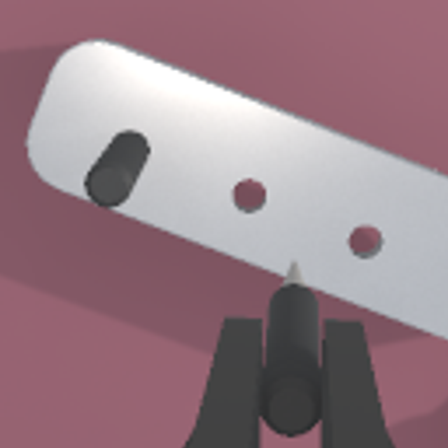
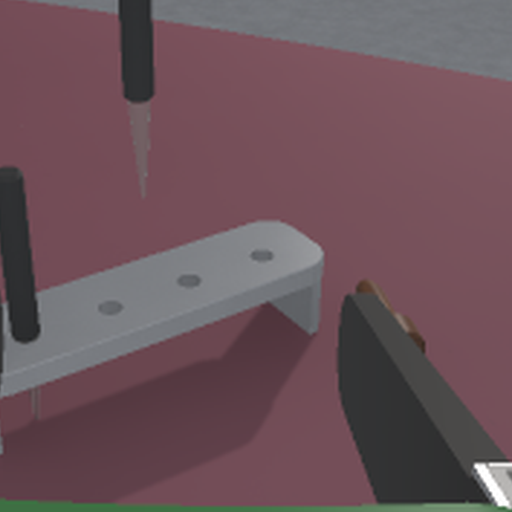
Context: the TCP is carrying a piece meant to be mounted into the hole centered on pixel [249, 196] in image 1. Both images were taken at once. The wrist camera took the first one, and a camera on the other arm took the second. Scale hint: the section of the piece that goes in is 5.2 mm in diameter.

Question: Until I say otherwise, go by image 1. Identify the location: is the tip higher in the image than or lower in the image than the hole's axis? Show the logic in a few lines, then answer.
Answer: Tip at [294, 264], hole at [249, 196]
Gap along the axis ≈ 29.6 mm
Pushed straight in, it lands at [287, 231]
Its miss has a component of 35.4 px down in the image
Scale that way ≈ 5.51 px/mm
Offset = 35.4 / 5.51 = 6.4 mm
Final answer: lower
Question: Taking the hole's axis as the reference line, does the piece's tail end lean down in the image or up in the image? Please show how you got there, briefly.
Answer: Tip at [294, 264]
50 mm back along its center line: [292, 359]
If it were straight, that would be at [311, 345]
The difference has a component of 13.3 px down in the image
At about 7.86 px/mm, that's 13.3 / 7.86 = 1.7 mm
Its tail end leans asin(1.7 / 50) = 2° that way, so its tip points up in the image
Final answer: down
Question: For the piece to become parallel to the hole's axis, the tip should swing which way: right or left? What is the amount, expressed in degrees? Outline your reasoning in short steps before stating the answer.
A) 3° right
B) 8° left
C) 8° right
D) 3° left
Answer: Tip at [294, 264]
50 mm back along its center line: [292, 359]
If it were straight, that would be at [311, 345]
The difference has a component of 18.9 px left
At about 8.08 px/mm, that's 18.9 / 8.08 = 2.3 mm
Its tail end leans asin(2.3 / 50) = 3° that way, so its tip points right
Final answer: D
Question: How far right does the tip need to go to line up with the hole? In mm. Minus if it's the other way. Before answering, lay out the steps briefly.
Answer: Tip at [294, 264], hole at [249, 196]
Gap along the axis ≈ 29.6 mm
Pushed straight in, it lands at [287, 231]
Its miss has a component of 38.2 px right
Scale that way ≈ 5.6 px/mm
Offset = 38.2 / 5.6 = 6.8 mm
Final answer: -6.8
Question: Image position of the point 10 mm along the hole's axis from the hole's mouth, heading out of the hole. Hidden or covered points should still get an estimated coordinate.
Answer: [249, 205]
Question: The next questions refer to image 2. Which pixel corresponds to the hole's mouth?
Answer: [110, 307]
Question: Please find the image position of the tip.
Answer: [143, 196]
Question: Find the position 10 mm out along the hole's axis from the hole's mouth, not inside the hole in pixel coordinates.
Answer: [107, 273]
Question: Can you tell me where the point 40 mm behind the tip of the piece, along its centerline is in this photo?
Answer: [136, 35]
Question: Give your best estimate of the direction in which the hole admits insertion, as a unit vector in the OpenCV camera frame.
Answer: [0.01, 0.88, 0.47]
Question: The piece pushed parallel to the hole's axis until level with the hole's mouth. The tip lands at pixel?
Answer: [148, 303]
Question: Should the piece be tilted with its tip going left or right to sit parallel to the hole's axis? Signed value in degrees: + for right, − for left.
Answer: 0
